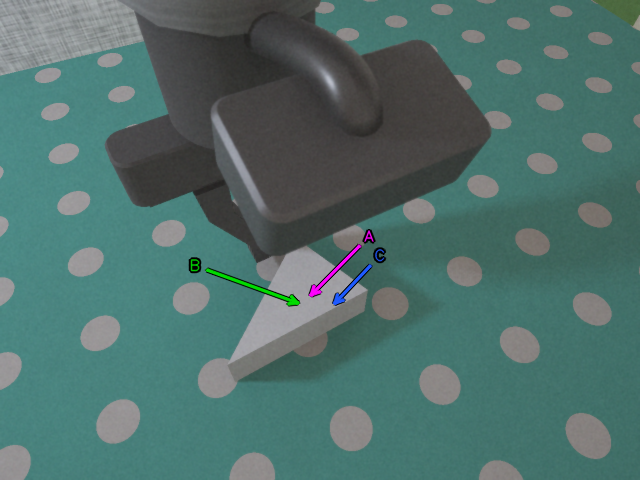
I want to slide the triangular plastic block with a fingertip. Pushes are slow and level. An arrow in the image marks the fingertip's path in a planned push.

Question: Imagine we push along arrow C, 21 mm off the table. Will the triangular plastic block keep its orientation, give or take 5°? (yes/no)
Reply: no
